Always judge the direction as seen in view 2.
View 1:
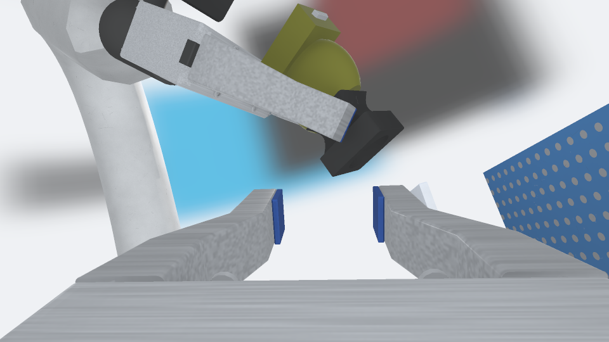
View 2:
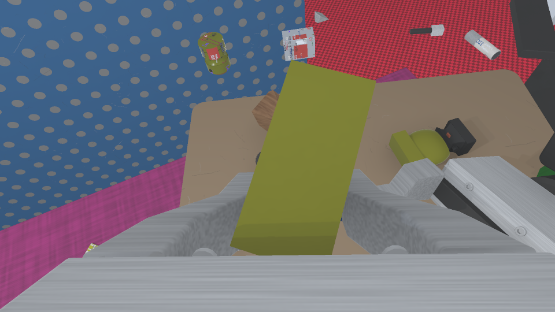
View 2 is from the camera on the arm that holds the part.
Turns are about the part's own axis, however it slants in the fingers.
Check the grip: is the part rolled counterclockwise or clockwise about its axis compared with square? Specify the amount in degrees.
18 degrees clockwise
